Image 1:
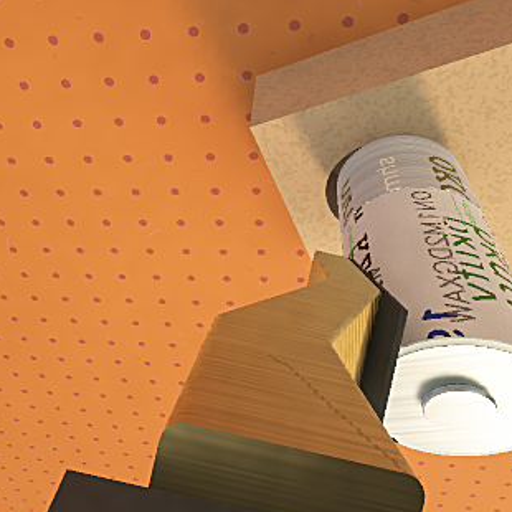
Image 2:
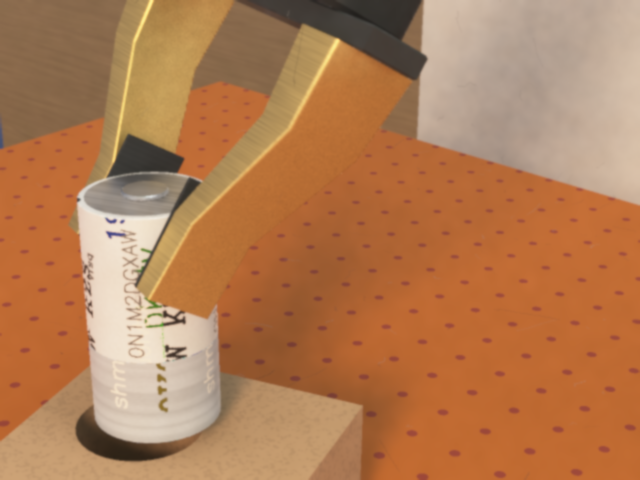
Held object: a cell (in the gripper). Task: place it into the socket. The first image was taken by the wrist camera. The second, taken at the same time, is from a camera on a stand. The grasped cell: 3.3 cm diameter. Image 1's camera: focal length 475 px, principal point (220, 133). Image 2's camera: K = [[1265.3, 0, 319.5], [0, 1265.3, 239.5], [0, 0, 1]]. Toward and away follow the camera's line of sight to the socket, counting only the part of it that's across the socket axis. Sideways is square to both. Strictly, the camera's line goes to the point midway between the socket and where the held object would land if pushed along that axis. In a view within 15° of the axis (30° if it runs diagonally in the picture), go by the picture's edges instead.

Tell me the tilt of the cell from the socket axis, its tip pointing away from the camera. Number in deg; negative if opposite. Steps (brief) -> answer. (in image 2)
If it were straight, the cell would be seen about 58° from end-on
It's seen about 60° from end-on
Its back end leans 60 - 58 = 2° further from the camera, so its tip points nearer to the camera
Final answer: -2
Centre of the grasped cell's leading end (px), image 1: (398, 186)
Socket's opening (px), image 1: (385, 190)
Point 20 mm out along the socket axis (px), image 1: (399, 239)
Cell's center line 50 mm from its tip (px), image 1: (441, 345)
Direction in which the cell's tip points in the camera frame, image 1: [0.16, -0.50, 0.85]
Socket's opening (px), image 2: (140, 424)
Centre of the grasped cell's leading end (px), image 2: (158, 410)
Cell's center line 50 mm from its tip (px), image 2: (147, 235)
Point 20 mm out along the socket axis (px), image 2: (136, 358)
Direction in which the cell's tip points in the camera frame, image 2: [0.00, 0.92, 0.38]
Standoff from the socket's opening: 3.4 mm
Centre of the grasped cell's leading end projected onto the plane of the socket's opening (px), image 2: (158, 421)
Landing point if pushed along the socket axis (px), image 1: (395, 179)
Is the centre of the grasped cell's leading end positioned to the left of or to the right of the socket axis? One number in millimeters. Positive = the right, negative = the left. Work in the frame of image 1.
3.6
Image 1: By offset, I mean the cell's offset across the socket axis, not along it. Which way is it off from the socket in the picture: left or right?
Right
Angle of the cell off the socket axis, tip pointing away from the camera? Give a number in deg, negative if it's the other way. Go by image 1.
1
